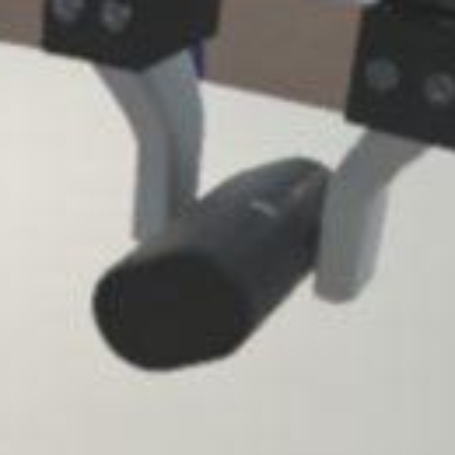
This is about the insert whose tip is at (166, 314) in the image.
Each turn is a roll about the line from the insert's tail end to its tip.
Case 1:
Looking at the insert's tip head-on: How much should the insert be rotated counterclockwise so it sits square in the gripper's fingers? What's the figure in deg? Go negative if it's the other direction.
-31
